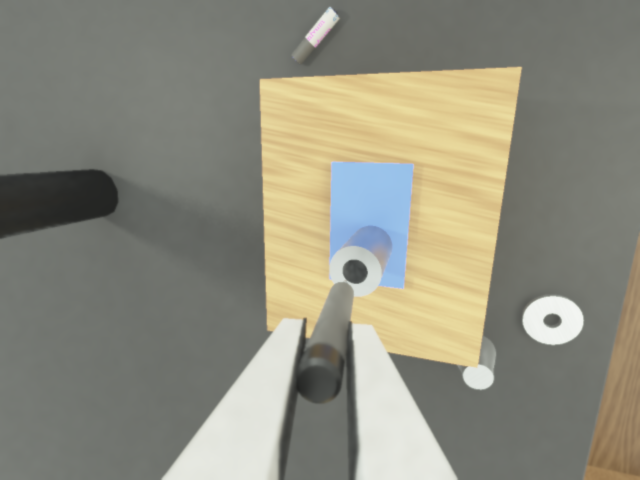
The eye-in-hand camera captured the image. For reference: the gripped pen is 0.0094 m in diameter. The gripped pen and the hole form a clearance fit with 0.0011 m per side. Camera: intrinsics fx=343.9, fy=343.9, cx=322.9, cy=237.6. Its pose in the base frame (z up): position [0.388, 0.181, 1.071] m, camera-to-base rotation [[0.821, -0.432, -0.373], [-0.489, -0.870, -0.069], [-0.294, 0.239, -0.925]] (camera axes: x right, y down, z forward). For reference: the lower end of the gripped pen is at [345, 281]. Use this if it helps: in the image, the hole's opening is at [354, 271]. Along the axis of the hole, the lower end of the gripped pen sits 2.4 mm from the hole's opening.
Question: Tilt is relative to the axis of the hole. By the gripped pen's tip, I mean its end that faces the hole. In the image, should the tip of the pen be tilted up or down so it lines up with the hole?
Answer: up

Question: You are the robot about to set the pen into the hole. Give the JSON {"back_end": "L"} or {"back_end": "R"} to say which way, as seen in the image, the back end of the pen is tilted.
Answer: {"back_end": "R"}

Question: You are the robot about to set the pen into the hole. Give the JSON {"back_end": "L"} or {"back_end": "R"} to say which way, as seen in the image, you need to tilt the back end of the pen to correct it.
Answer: {"back_end": "L"}

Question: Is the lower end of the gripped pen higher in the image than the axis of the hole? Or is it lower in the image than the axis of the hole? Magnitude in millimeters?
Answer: 4.0 mm lower

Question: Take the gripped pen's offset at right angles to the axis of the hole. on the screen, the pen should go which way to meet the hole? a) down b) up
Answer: b

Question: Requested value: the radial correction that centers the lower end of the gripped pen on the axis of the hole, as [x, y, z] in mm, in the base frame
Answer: [5.2, 1.5, 0.0]

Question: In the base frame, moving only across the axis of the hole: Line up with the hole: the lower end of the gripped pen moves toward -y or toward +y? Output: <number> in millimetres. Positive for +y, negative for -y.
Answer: 1.5

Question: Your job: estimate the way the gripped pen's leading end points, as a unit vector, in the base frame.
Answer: [-0.22, -0.04, -0.97]

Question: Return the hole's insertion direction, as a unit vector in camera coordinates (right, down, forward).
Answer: [0.29, -0.24, 0.93]

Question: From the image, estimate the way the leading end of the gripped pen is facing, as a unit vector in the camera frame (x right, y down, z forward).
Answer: [0.13, -0.10, 0.99]

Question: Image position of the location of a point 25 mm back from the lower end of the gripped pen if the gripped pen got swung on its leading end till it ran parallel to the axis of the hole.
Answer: [329, 304]

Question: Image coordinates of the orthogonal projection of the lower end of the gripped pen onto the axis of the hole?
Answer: [353, 273]

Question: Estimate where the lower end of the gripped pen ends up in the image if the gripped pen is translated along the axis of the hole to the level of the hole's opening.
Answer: [346, 279]

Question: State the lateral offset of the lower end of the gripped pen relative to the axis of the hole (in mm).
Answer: 5.4
